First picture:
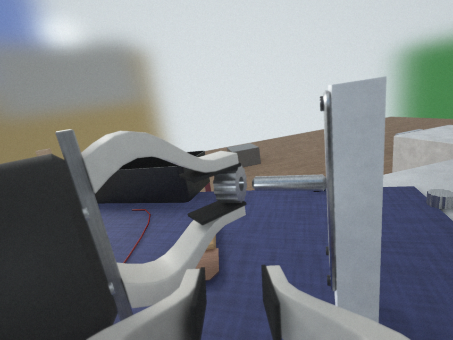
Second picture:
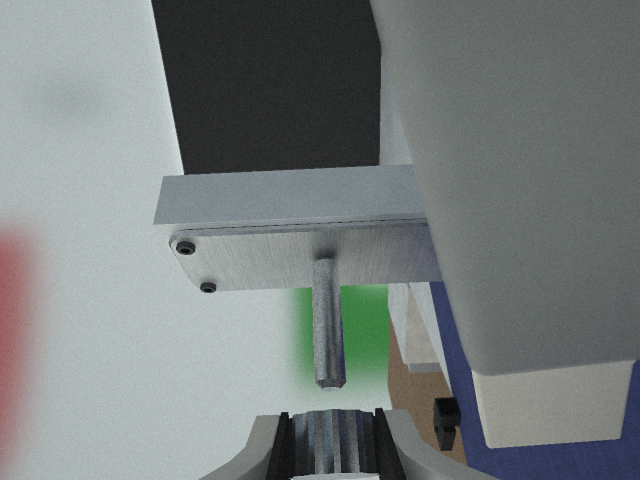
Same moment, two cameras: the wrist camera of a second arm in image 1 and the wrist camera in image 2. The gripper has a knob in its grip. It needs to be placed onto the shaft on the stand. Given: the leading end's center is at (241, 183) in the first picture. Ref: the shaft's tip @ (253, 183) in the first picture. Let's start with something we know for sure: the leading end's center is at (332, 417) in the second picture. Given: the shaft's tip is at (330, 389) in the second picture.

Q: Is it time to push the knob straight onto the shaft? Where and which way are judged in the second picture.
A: Yes. It's lined up and straight, so guide it straight on.
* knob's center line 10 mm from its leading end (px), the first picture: (226, 184)
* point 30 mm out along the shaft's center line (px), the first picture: (207, 184)
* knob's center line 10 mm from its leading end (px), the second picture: (333, 460)
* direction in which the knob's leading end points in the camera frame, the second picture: [-0.03, -0.84, 0.54]
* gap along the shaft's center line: 7.3 mm
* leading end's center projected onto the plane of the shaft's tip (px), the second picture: (330, 389)
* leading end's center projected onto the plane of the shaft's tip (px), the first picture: (253, 183)
